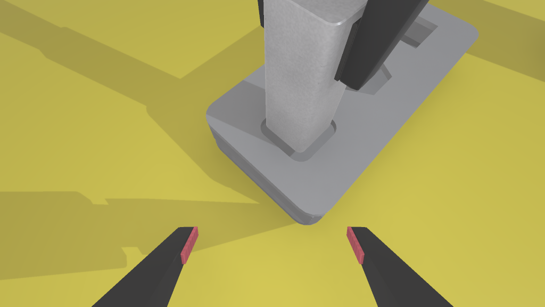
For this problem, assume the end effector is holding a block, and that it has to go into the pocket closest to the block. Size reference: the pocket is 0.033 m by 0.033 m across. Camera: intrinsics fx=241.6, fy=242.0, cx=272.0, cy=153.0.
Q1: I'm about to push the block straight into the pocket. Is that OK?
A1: Yes. It's lined up and straight, so push it straight in.

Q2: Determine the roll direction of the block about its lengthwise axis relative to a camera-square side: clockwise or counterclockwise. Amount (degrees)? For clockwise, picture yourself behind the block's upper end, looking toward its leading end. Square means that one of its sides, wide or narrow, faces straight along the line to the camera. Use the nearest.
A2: 32 degrees clockwise

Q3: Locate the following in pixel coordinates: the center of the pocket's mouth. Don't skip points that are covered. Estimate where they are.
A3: [298, 126]

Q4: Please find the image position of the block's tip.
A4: [297, 124]

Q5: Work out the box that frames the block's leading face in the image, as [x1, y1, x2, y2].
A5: [263, 96, 332, 155]

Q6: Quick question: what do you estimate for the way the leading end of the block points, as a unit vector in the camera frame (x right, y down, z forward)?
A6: [-0.01, 0.43, 0.90]

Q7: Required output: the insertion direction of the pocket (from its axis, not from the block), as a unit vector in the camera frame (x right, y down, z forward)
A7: [-0.01, 0.43, 0.90]

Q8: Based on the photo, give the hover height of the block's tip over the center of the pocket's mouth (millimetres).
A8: 3.9

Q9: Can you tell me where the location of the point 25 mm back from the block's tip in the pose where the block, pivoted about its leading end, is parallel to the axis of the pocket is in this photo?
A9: [303, 92]

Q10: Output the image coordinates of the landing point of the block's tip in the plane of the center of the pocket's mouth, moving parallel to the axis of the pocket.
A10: [297, 128]

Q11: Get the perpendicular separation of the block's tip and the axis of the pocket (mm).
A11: 1.1
